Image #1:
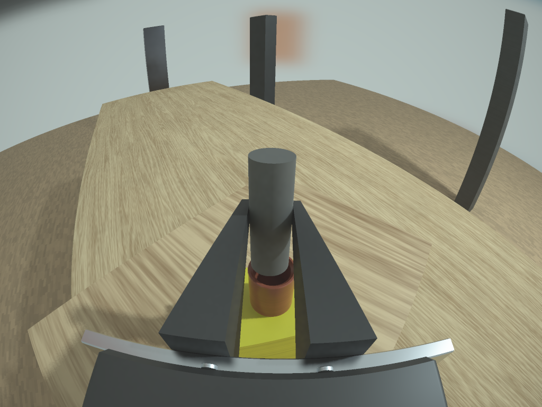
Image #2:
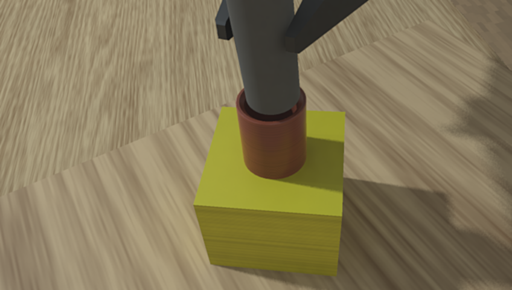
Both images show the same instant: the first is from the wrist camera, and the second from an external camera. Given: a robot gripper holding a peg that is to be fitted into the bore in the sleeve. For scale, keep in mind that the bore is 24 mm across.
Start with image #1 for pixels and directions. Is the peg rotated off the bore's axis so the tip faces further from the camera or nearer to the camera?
Nearer
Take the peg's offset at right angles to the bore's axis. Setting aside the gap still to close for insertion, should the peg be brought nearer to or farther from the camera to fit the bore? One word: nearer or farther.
nearer
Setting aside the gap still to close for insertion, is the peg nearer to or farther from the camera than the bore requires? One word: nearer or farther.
farther
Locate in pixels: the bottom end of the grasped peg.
[269, 262]
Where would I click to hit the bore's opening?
[272, 268]
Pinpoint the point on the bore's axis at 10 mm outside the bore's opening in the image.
[272, 258]
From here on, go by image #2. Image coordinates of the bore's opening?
[270, 99]
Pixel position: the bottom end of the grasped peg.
[272, 94]
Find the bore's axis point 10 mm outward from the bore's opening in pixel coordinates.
[269, 81]
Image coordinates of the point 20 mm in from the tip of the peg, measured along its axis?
[268, 59]
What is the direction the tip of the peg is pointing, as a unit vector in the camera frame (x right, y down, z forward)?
[0.12, 0.60, 0.79]
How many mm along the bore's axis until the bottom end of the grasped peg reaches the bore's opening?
4.4 mm
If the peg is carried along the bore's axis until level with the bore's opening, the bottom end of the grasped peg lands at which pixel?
[273, 101]
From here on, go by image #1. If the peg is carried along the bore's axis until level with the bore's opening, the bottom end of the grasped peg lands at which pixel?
[269, 267]
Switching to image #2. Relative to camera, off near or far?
Near
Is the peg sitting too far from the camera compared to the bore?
No
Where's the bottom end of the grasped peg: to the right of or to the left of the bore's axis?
Right
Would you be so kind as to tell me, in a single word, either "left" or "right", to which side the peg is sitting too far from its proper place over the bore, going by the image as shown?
right
